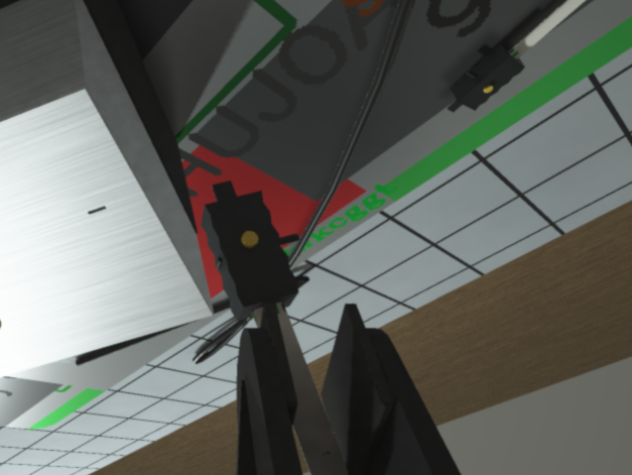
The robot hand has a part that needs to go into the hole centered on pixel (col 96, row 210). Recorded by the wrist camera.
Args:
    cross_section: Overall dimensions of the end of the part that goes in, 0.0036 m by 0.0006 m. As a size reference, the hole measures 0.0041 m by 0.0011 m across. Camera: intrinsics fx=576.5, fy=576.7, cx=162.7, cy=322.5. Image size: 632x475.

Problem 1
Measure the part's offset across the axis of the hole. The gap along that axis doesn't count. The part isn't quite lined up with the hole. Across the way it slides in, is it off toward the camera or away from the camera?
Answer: toward

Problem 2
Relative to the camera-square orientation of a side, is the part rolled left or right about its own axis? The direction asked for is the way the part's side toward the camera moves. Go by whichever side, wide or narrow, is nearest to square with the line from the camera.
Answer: Right

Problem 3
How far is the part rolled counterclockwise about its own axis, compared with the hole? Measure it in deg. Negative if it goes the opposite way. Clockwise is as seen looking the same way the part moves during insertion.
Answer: -18

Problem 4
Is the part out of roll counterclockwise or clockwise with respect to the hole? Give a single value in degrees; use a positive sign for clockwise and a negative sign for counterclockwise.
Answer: 18

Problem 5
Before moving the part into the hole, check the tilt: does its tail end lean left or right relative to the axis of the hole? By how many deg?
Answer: Right, 7°

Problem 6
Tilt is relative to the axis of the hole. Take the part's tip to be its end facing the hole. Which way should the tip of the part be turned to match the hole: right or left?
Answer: Right

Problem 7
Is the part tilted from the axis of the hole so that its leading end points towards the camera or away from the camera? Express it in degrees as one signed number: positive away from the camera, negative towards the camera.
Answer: -10

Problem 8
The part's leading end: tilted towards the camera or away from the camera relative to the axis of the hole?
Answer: Towards

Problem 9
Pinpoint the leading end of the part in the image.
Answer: (221, 183)

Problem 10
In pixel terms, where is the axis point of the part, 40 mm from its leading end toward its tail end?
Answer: (301, 399)

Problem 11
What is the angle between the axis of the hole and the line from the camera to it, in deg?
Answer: 50°

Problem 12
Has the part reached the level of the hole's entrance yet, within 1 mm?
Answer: No

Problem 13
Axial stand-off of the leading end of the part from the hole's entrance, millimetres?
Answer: 12 mm

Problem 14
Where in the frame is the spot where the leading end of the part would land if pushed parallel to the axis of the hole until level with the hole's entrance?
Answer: (208, 134)

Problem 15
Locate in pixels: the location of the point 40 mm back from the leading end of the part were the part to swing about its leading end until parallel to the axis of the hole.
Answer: (276, 394)
